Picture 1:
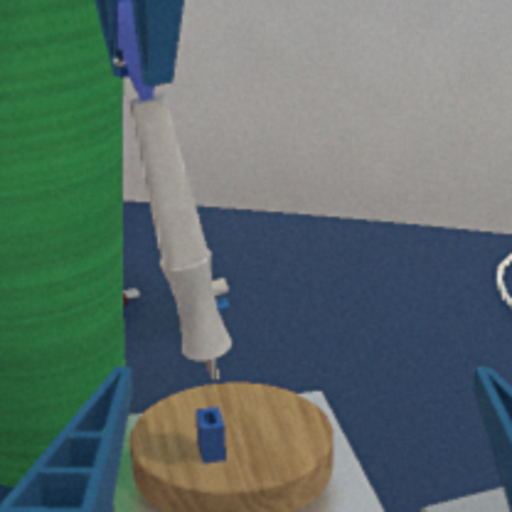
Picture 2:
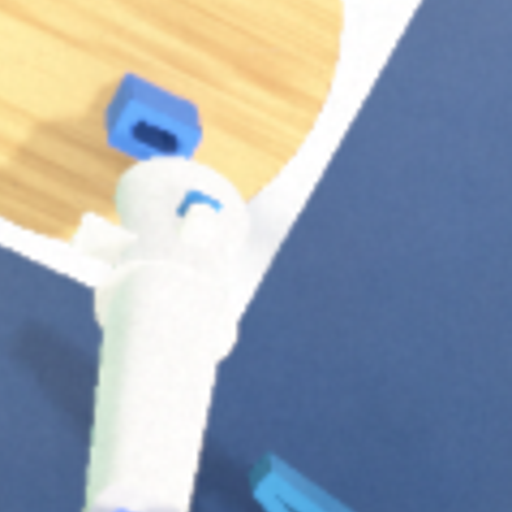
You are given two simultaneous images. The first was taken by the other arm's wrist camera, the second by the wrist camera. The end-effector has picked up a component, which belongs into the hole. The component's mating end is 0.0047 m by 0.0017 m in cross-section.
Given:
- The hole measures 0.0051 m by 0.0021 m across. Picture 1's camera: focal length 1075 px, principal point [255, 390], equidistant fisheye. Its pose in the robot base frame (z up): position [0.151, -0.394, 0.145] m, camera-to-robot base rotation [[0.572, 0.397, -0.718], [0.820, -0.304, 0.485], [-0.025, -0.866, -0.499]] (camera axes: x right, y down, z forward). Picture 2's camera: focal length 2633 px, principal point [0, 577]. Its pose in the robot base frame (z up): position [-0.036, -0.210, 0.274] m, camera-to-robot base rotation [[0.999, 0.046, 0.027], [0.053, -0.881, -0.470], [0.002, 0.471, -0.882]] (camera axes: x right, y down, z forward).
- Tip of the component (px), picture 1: [214, 379]
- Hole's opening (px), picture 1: [209, 417]
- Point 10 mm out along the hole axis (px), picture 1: [207, 376]
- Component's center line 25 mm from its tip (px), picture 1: [187, 269]
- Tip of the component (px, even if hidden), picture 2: [187, 173]
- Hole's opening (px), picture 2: [155, 139]
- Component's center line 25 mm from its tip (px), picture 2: [167, 301]
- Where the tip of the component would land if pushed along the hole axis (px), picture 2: [180, 137]
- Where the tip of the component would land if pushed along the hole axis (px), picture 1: [217, 421]
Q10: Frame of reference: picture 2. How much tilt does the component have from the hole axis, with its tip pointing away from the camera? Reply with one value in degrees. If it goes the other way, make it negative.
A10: -5.2
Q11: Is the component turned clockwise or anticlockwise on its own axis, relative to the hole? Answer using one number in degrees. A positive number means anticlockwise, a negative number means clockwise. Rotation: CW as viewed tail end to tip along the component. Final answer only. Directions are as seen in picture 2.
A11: 1.0
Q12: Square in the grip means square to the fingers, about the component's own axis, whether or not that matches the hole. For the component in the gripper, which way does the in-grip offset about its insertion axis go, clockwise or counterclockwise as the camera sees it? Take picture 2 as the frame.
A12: clockwise
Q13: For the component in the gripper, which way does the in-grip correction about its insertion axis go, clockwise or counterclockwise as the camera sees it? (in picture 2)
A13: counterclockwise
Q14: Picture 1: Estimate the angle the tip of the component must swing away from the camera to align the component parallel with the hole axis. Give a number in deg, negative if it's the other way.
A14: 2.3
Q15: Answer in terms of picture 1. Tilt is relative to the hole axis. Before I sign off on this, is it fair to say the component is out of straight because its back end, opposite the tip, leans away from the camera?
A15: Yes
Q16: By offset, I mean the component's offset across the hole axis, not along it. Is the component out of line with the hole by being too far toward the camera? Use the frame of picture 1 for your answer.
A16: Yes
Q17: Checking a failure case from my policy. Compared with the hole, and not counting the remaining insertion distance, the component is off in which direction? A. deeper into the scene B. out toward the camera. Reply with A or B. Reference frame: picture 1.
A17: B
